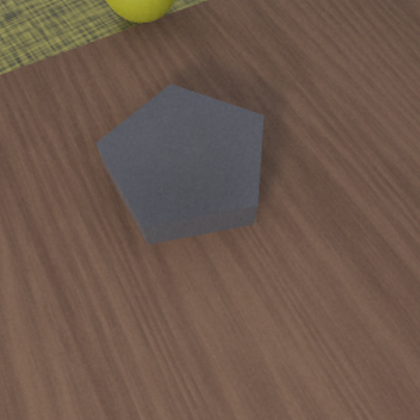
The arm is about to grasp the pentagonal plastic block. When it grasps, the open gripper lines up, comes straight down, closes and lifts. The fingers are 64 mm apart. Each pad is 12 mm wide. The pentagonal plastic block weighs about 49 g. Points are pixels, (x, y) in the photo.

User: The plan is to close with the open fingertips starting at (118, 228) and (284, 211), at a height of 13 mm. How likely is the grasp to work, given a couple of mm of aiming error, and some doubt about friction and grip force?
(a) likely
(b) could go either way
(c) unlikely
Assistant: a
